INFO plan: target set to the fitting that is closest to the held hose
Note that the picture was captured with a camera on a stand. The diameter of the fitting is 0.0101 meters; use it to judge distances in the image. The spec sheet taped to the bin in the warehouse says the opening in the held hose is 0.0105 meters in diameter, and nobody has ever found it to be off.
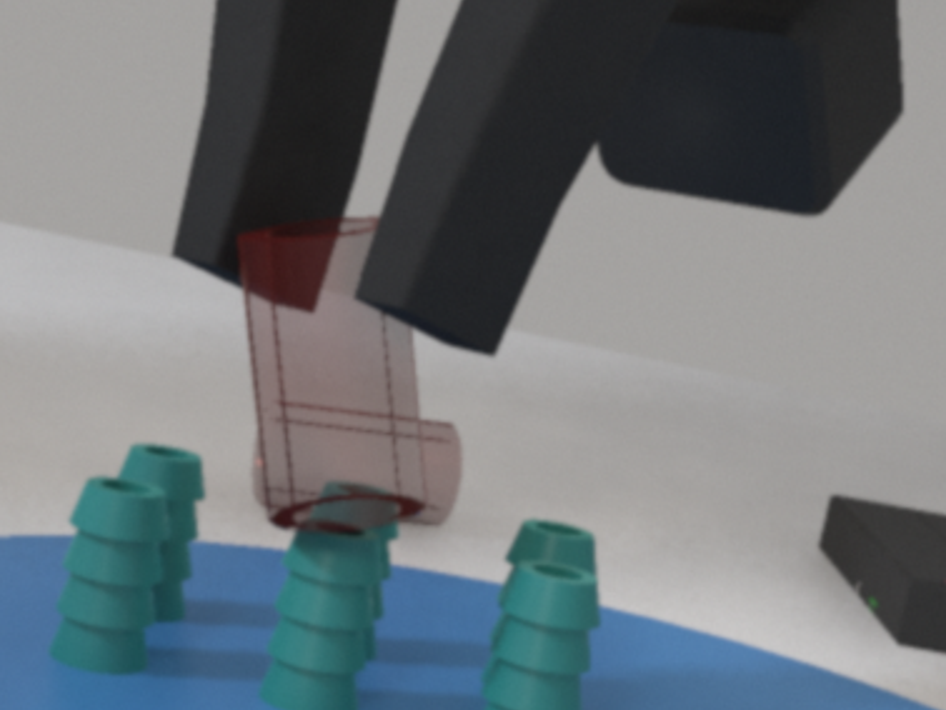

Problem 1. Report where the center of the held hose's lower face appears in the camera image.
[347, 512]
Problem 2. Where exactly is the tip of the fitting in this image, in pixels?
[339, 529]
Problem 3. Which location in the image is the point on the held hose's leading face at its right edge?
[427, 506]
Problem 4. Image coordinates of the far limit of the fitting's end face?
[341, 520]
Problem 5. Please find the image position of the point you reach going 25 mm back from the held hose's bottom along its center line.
[322, 257]
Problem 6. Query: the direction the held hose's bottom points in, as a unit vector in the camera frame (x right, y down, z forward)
[0.10, 0.96, 0.24]
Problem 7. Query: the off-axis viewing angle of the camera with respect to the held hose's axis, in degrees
76 degrees
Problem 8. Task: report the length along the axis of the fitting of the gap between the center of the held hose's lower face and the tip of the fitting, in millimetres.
2 mm
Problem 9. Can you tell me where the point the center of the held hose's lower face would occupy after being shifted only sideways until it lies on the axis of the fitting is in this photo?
[343, 507]
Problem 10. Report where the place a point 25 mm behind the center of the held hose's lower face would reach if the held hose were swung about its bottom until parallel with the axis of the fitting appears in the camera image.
[393, 259]
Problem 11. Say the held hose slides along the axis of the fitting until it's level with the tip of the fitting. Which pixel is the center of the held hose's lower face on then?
[343, 534]
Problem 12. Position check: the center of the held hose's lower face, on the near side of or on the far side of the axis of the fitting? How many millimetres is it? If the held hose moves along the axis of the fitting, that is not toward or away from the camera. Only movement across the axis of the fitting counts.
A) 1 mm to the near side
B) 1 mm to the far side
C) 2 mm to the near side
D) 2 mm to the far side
C
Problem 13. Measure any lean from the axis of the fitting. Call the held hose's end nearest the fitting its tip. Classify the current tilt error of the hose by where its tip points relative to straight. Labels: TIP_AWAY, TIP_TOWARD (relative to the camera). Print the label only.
TIP_AWAY
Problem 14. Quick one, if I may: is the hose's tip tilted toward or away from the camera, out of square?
Away
